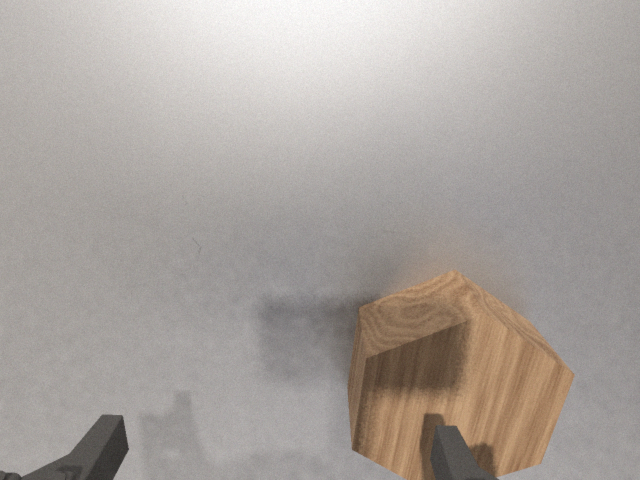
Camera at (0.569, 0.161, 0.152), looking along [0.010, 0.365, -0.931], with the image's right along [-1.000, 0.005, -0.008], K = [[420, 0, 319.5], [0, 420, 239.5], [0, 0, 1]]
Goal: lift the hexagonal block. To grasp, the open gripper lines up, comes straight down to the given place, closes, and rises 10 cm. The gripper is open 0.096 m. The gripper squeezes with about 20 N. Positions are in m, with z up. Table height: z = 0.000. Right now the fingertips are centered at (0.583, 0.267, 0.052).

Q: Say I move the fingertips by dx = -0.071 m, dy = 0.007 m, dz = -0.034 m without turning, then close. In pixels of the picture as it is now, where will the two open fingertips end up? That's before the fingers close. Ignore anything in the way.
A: (346, 379) and (590, 387)

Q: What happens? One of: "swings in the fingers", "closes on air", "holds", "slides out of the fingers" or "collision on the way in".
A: holds
